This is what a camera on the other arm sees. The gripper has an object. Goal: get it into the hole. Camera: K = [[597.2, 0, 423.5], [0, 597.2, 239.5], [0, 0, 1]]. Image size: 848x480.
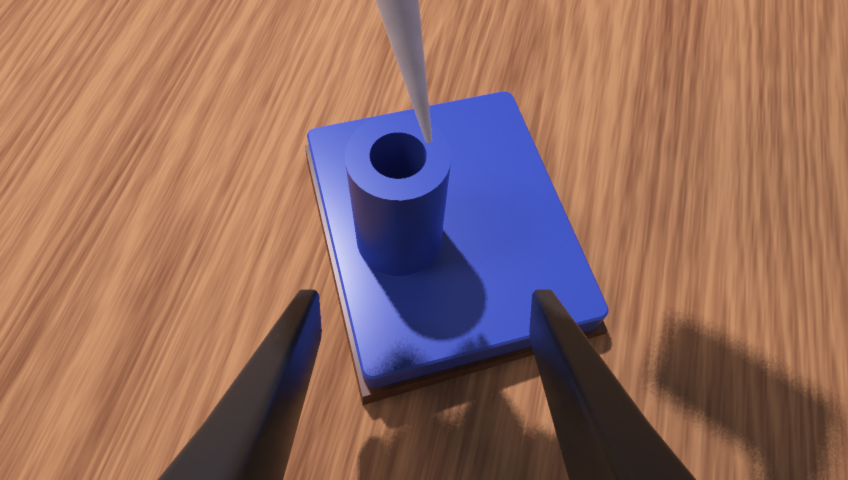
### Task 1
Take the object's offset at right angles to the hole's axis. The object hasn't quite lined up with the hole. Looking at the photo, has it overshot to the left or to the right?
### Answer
It has overshot to the right.
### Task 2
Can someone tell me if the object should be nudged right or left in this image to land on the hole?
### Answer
It should be nudged left.
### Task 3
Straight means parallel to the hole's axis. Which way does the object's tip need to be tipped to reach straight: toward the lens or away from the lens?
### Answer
Away from the lens, by 7.1°.
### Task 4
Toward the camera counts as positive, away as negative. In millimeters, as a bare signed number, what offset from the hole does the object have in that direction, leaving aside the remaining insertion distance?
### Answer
6.0
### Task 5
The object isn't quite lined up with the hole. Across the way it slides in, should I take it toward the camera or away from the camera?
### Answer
away
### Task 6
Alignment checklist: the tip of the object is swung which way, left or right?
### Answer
right
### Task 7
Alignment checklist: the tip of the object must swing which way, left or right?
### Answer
left
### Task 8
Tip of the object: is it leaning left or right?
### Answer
Right.
